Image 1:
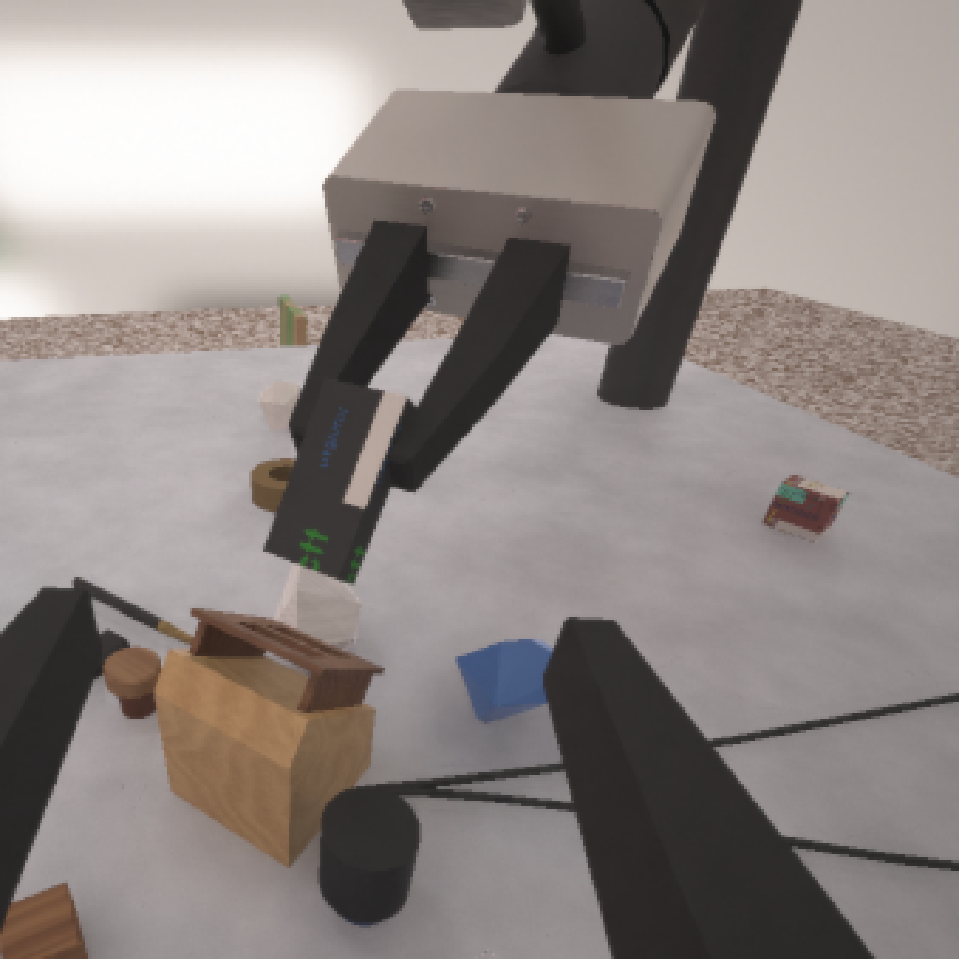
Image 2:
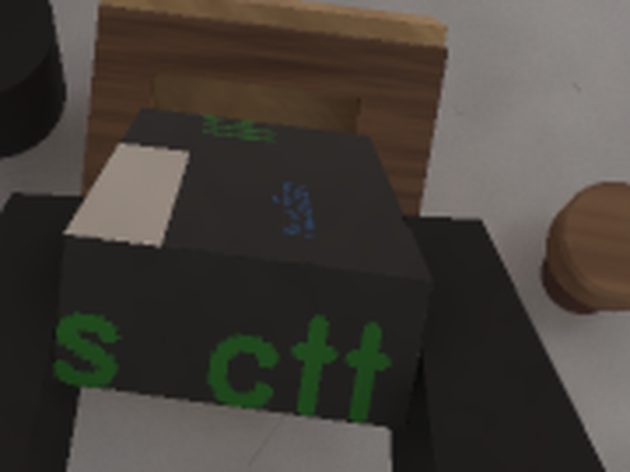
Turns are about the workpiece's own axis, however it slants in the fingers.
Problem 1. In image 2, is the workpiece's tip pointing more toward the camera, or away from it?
Away
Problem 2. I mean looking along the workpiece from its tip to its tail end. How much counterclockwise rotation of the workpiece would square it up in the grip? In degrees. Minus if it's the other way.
-4
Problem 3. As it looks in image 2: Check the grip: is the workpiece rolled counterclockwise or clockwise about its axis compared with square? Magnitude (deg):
Clockwise, 4°
